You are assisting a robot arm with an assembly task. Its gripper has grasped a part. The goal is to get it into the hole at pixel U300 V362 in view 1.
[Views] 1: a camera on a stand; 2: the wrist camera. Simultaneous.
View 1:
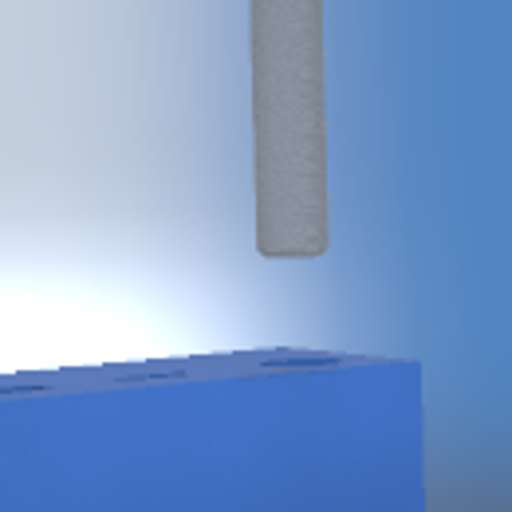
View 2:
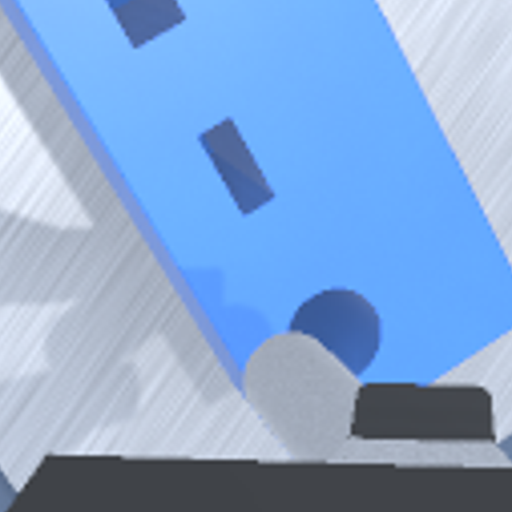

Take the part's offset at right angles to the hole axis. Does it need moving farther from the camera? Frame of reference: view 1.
Yes.
